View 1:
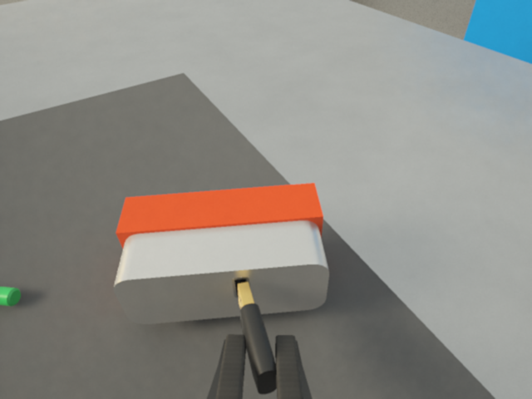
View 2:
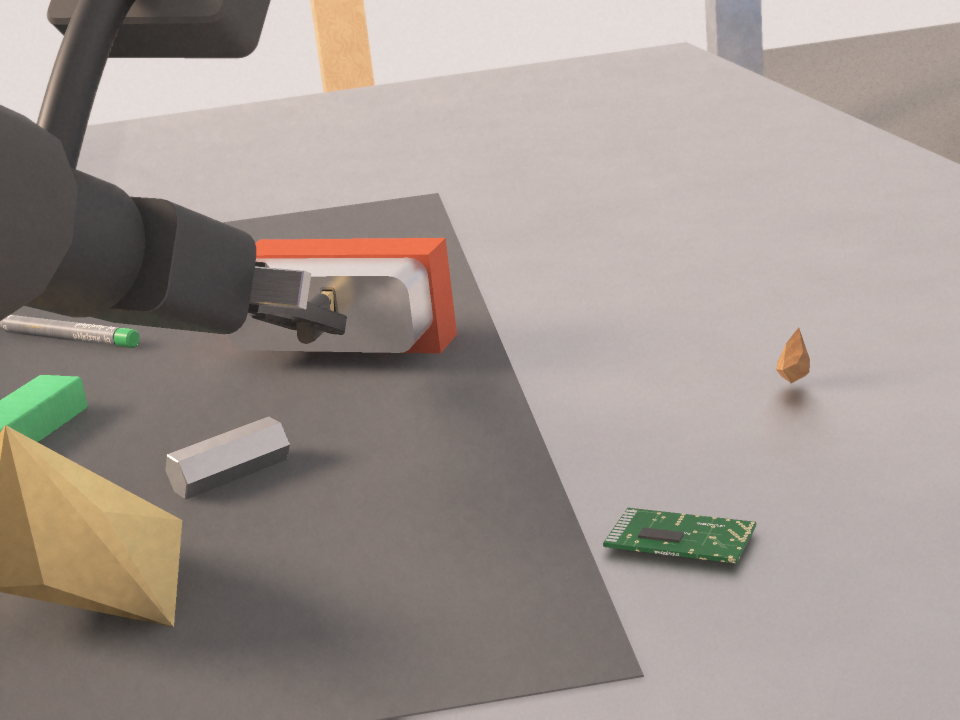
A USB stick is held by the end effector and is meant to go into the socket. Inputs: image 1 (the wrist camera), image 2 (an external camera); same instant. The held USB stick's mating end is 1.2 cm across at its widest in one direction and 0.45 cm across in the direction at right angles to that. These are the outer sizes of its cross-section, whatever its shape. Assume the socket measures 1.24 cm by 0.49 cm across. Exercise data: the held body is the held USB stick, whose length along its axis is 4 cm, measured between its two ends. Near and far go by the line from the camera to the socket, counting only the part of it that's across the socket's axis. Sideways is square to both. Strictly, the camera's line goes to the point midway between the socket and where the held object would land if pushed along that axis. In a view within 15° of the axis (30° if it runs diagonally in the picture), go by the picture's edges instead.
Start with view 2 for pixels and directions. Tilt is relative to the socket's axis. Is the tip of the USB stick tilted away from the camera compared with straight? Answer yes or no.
yes
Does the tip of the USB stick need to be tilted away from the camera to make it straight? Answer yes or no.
no
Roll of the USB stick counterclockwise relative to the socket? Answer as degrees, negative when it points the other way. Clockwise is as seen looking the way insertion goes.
-3
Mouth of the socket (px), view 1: [241, 287]
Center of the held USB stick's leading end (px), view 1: [243, 292]
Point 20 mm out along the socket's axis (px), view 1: [243, 332]
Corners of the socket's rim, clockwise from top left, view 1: [234, 279], [246, 278], [248, 295], [236, 296]
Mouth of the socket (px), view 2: [329, 303]
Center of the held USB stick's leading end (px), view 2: [328, 305]
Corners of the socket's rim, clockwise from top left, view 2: [322, 289], [332, 289], [336, 316], [326, 316]
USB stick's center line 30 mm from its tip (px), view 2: [311, 321]
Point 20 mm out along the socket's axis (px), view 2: [310, 319]
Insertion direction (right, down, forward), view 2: [0.30, -0.38, 0.88]
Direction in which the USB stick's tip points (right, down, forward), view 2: [0.14, -0.26, 0.96]
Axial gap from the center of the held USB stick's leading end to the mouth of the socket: 2.4 mm
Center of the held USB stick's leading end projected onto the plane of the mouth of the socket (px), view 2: [331, 303]
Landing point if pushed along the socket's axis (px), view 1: [243, 287]
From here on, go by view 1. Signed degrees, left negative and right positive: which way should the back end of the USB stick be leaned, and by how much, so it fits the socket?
-10°
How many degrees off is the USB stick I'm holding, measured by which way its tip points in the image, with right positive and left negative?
-10°
